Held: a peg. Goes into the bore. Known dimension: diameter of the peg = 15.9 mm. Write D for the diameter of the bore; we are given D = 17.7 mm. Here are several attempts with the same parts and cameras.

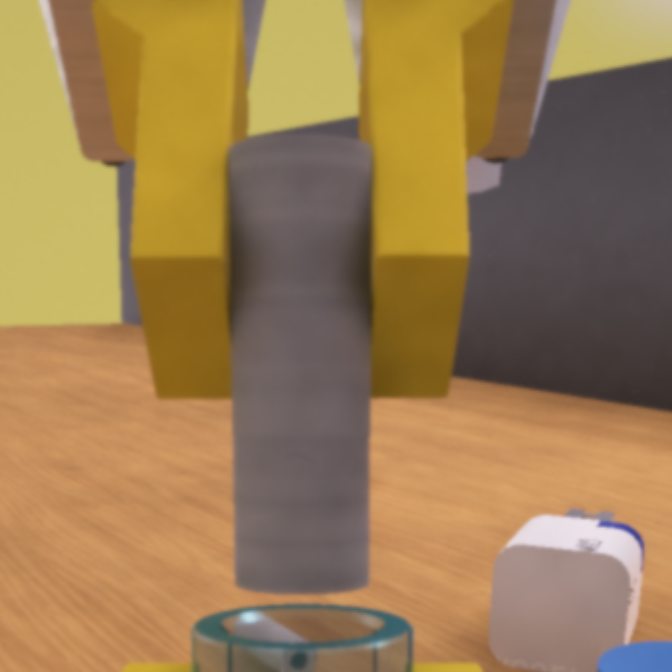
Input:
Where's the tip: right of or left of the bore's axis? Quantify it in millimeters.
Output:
0.0 mm

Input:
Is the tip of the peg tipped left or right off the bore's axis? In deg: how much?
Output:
0°

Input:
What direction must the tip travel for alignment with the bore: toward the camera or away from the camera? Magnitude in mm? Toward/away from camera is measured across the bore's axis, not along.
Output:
0.0 mm

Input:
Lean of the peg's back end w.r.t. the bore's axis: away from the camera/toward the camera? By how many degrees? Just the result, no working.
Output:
0°
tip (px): (301, 582)
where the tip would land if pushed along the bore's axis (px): (302, 624)
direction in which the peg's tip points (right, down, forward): [0.00, 0.99, 0.16]

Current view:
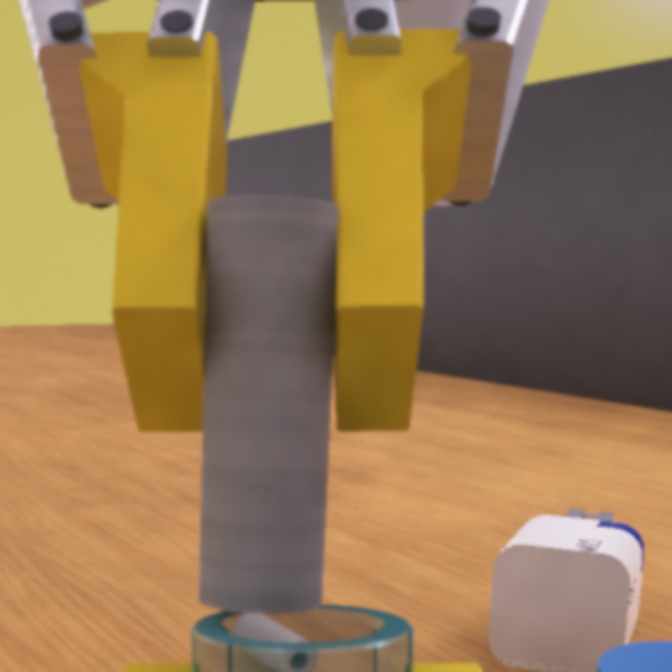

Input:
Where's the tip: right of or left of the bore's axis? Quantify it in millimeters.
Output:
left, 5.1 mm

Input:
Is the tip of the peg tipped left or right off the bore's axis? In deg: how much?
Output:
left, 3°

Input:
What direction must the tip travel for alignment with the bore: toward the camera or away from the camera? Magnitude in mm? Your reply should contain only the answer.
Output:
toward, 10.4 mm

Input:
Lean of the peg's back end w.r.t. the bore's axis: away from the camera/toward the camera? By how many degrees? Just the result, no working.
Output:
0°
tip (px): (260, 601)
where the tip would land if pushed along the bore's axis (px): (260, 607)
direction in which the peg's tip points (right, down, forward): [-0.04, 0.99, 0.16]

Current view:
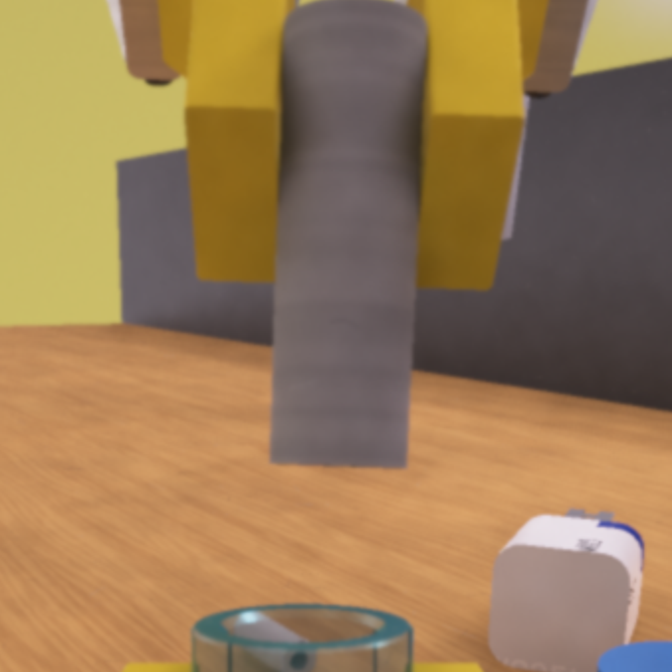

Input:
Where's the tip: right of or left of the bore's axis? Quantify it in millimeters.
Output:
right, 4.2 mm

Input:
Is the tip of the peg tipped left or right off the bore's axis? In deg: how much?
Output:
left, 2°

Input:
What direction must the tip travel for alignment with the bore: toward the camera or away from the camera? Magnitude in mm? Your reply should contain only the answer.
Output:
away, 0.7 mm

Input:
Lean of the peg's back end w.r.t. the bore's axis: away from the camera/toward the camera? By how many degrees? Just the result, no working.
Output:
away, 4°
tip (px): (337, 466)
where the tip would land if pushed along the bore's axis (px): (337, 625)
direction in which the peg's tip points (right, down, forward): [-0.04, 1.00, 0.09]

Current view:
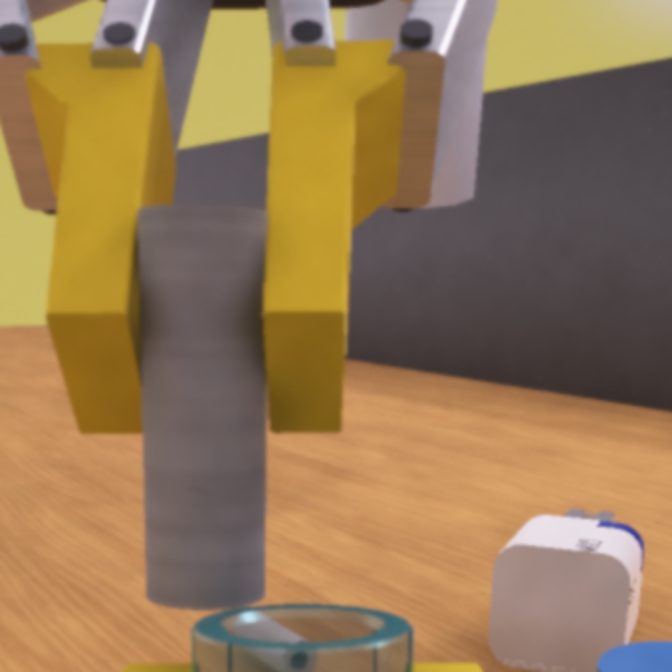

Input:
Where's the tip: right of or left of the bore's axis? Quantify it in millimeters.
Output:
left, 12.0 mm

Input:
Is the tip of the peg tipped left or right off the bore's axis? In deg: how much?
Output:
left, 1°

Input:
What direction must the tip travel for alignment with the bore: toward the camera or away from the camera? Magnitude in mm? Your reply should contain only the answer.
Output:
toward, 16.3 mm

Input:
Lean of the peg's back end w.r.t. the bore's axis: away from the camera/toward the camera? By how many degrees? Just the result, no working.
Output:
toward, 4°
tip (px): (206, 594)
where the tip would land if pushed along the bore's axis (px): (206, 599)
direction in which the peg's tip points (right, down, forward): [-0.01, 0.97, 0.23]

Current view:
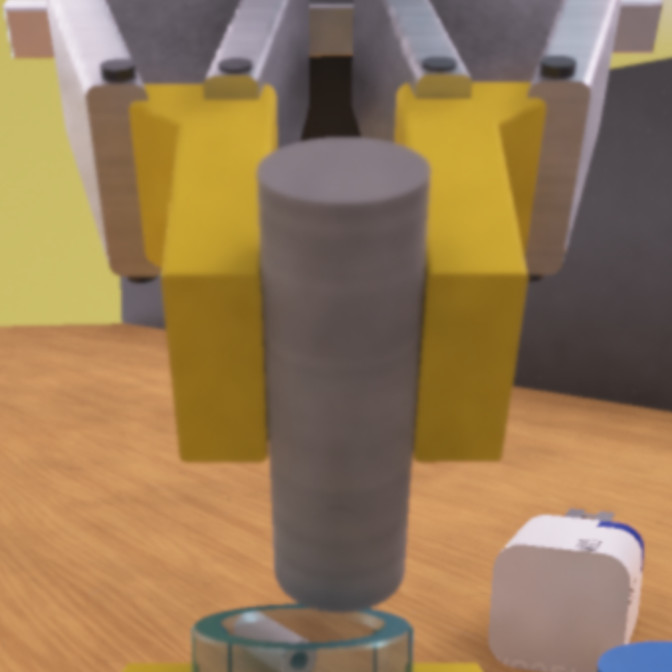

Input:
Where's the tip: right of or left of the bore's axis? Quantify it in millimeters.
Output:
right, 4.5 mm

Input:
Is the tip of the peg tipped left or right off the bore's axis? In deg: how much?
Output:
0°

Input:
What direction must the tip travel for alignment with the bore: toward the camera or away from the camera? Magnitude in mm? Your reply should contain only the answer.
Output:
toward, 3.9 mm

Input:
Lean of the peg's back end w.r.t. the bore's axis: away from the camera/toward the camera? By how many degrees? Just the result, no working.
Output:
toward, 32°
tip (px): (339, 568)
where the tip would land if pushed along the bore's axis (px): (339, 617)
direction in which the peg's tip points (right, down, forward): [0.02, 0.75, 0.66]

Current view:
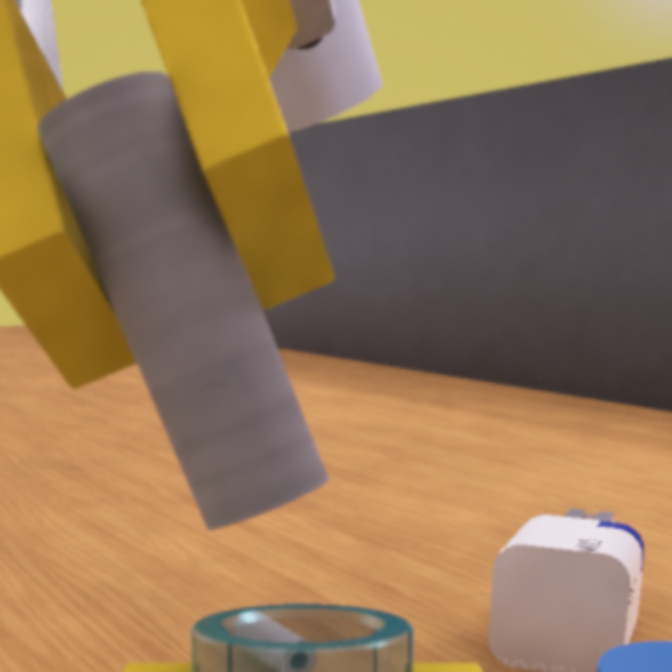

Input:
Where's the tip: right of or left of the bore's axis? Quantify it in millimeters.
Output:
left, 4.0 mm

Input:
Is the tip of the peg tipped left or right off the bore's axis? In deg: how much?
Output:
right, 22°

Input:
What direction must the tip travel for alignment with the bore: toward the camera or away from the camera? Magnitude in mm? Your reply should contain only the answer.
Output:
toward, 3.8 mm

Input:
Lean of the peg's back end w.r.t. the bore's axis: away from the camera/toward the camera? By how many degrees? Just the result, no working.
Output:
toward, 1°
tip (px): (268, 504)
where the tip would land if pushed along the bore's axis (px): (269, 617)
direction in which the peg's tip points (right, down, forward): [0.38, 0.91, 0.17]

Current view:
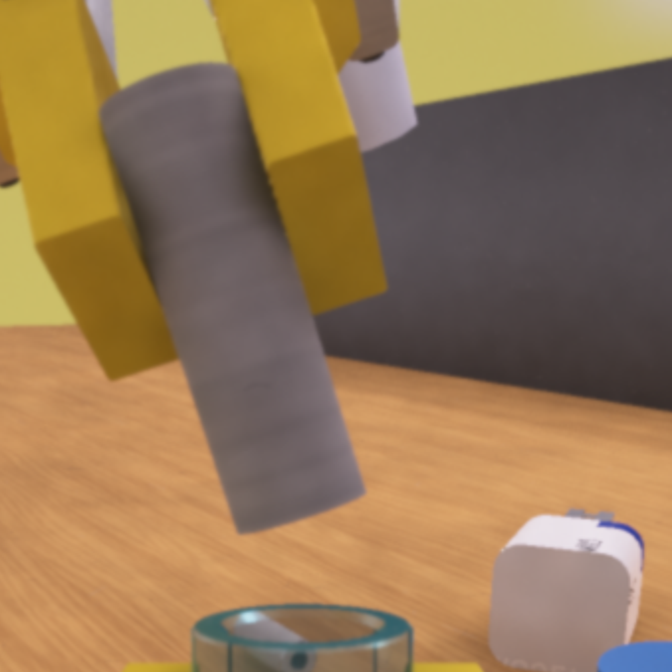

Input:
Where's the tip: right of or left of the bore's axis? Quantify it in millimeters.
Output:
0.0 mm

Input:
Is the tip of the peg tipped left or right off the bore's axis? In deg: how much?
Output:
right, 18°

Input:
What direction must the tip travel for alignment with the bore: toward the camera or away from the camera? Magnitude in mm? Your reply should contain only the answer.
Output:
toward, 0.1 mm

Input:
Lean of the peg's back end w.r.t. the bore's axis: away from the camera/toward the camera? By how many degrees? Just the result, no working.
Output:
0°
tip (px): (301, 512)
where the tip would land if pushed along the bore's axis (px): (302, 623)
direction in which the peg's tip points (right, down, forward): [0.31, 0.94, 0.15]
